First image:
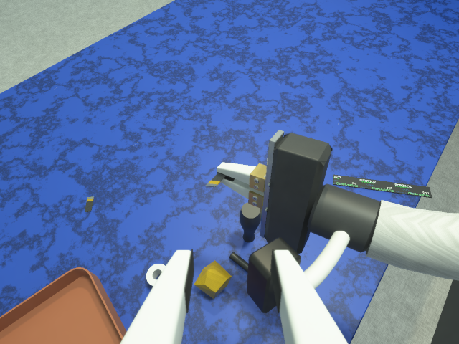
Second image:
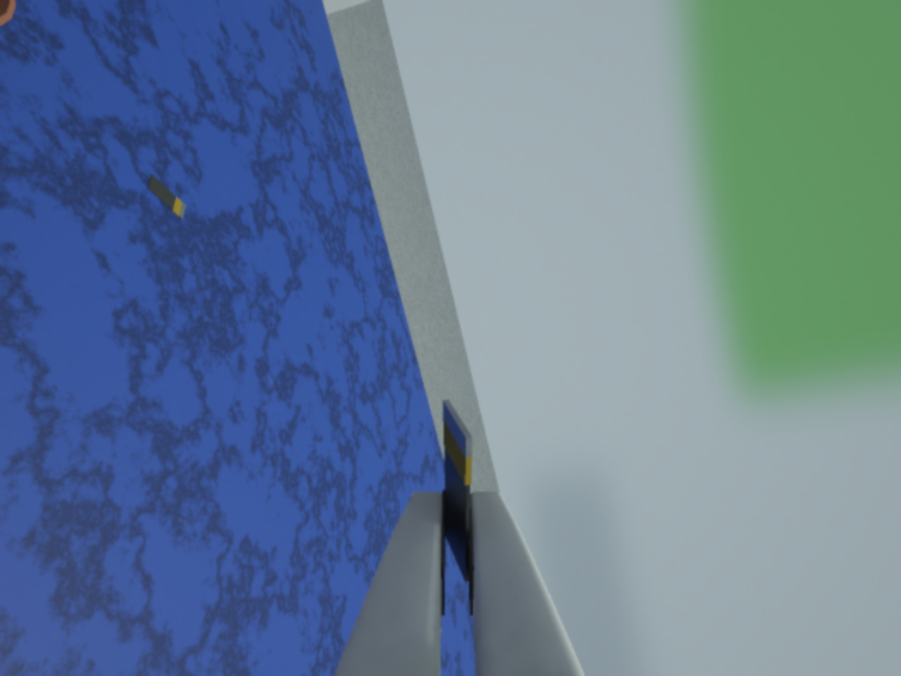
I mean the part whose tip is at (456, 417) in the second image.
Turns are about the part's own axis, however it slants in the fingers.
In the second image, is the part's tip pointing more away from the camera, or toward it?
Toward
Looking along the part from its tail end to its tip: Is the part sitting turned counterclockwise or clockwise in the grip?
Clockwise
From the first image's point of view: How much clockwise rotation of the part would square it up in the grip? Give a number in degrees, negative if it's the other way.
18
